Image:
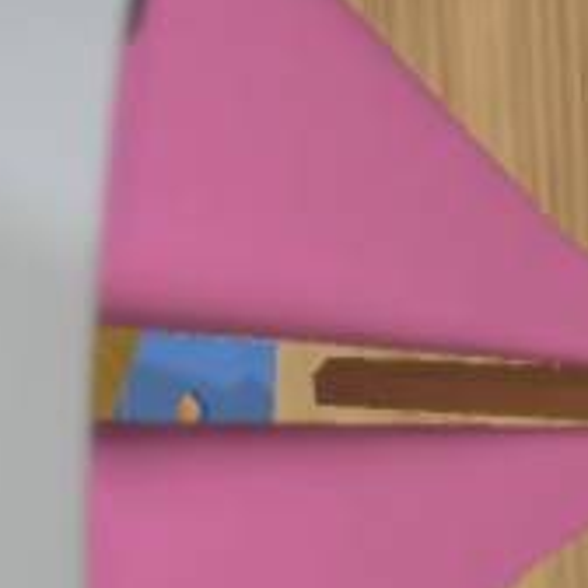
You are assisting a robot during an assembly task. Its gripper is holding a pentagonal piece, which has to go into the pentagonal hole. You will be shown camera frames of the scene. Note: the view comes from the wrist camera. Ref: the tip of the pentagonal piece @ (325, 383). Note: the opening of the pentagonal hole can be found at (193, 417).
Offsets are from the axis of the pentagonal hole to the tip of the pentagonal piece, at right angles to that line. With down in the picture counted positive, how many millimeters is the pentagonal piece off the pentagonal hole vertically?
-6.5 mm
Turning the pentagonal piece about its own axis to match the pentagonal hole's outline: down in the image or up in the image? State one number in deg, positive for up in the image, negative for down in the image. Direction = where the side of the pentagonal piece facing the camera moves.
0
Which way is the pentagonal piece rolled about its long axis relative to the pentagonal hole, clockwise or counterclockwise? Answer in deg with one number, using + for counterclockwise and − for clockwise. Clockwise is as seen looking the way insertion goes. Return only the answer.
0
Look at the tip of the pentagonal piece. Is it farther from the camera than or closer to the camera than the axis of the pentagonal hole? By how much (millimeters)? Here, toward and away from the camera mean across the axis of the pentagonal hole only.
8.1 mm farther
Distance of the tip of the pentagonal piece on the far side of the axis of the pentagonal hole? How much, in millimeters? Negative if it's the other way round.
8.1
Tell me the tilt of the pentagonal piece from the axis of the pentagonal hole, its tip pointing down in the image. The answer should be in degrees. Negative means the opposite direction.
0
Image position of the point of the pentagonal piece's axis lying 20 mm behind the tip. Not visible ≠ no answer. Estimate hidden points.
(430, 388)
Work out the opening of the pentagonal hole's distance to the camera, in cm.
21.8 cm
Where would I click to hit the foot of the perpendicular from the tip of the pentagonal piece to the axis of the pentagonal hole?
(291, 424)
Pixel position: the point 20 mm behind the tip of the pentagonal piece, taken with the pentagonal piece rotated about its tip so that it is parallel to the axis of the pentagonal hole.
(430, 388)
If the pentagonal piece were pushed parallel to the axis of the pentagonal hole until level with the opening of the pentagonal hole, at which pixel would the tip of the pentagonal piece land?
(228, 379)
